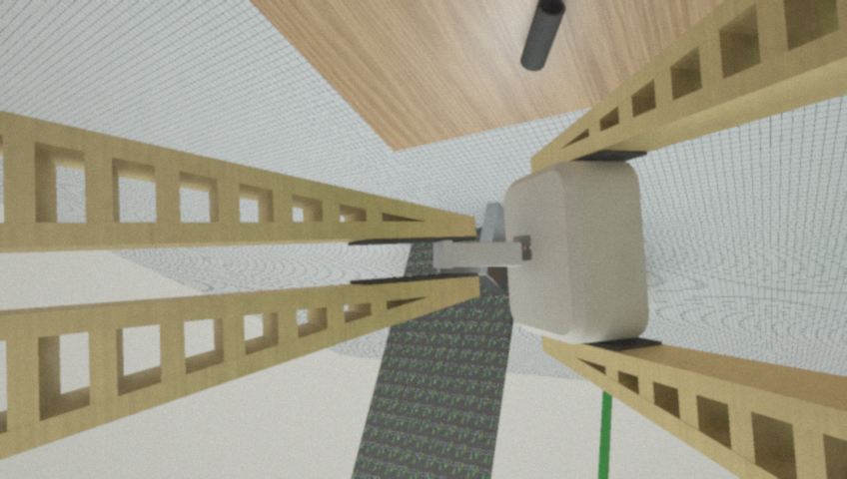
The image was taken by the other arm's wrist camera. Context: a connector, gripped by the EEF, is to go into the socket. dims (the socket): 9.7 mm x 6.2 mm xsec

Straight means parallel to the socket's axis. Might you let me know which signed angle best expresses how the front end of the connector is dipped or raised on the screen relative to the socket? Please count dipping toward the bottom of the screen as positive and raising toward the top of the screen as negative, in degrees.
+2.5°

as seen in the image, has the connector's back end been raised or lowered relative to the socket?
it's been raised.

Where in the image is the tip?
[514, 254]

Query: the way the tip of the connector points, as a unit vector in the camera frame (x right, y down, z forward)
[0.98, 0.00, 0.18]

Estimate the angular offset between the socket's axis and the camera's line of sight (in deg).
64.6°

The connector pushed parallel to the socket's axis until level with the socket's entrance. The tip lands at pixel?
[525, 253]

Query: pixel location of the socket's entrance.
[522, 247]

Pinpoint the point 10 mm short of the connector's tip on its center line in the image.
[473, 254]

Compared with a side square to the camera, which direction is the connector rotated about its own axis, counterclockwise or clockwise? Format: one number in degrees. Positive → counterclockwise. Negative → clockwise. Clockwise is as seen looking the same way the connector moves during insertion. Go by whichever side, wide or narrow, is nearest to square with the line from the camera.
1.1

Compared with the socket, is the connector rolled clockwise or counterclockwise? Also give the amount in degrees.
0.0°

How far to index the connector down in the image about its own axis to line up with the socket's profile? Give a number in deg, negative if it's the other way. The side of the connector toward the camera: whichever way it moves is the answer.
0.0

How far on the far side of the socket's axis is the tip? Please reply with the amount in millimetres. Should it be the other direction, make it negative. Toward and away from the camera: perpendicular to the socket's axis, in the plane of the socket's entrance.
-1.8

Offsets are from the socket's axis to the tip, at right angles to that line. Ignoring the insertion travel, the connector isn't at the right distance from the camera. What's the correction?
Move it farther from the camera.

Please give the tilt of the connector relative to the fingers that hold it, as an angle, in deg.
19.4°
